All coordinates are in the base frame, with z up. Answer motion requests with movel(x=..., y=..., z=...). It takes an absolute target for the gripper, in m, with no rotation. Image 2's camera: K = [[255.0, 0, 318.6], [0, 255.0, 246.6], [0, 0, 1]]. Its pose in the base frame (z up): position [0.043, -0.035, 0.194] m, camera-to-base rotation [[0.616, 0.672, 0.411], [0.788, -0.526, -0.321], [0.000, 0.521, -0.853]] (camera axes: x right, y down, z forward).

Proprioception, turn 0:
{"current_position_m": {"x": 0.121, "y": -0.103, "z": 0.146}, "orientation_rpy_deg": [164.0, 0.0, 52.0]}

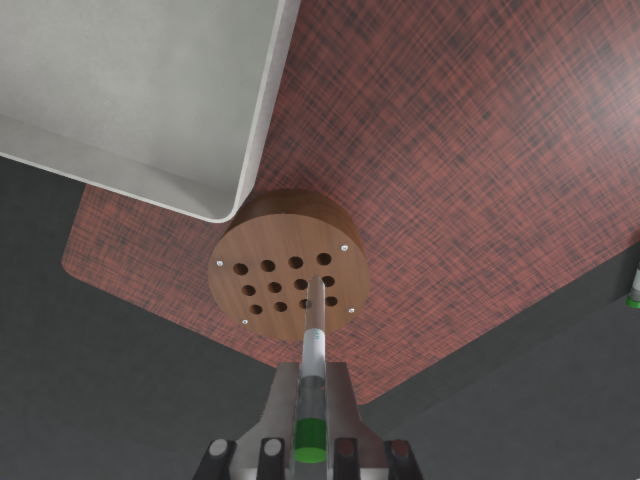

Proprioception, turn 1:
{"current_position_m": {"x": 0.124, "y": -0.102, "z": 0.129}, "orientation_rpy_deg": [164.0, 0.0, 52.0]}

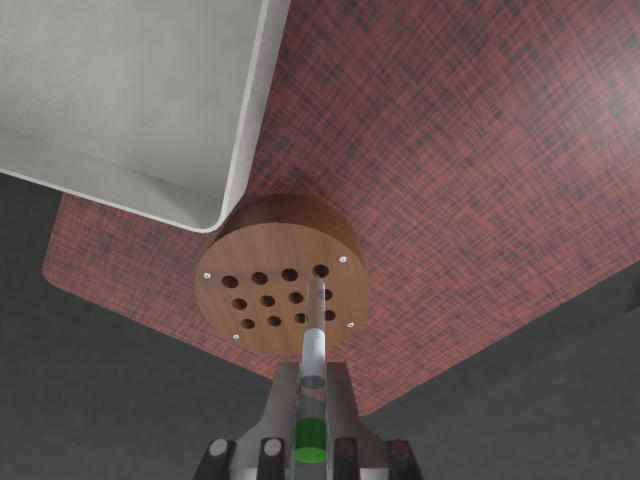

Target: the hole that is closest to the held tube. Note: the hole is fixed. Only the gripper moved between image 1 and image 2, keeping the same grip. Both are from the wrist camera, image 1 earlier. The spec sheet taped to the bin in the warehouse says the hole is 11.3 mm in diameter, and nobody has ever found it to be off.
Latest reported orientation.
[164.0, 0.0, 52.0]
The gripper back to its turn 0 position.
movel(x=0.121, y=-0.103, z=0.146)
